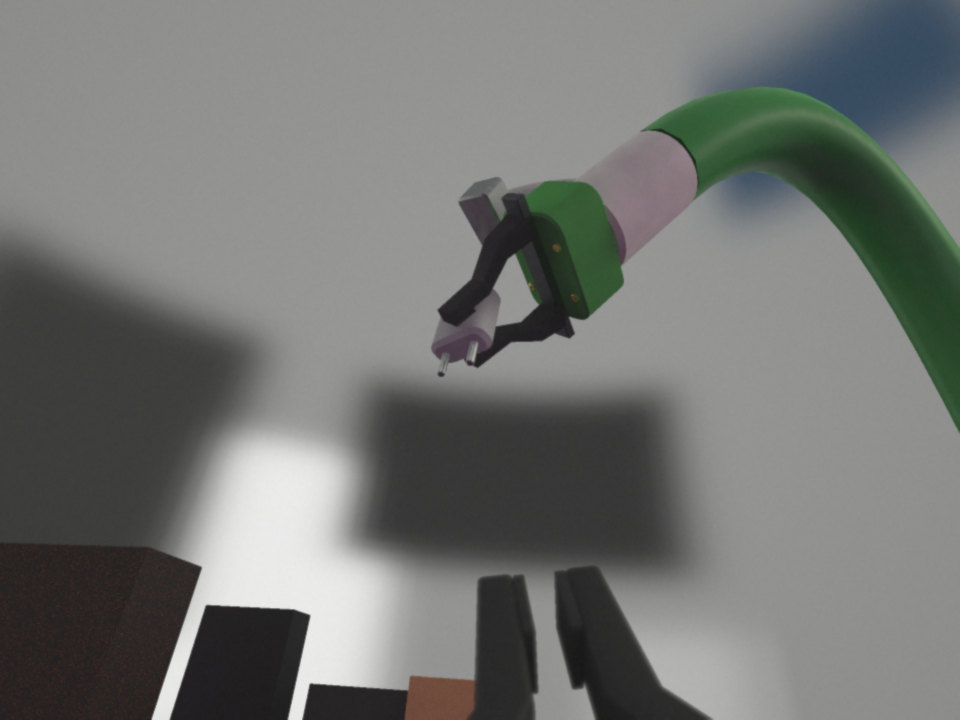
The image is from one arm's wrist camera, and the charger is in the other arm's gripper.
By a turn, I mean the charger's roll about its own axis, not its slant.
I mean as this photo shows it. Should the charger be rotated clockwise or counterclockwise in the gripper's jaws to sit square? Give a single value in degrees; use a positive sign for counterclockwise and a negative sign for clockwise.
-12
